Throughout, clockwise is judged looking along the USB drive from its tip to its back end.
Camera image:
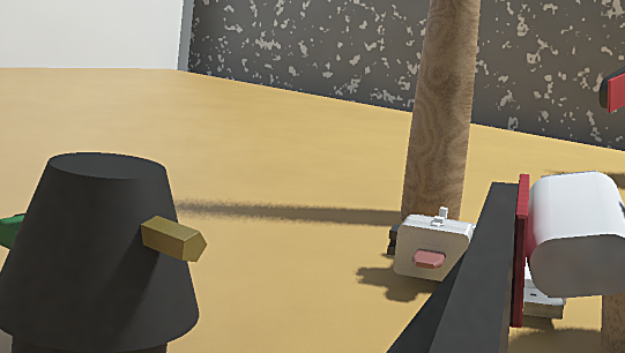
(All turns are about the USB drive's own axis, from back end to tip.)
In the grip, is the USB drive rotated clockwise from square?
Yes
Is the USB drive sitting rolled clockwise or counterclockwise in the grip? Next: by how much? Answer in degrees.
10° clockwise
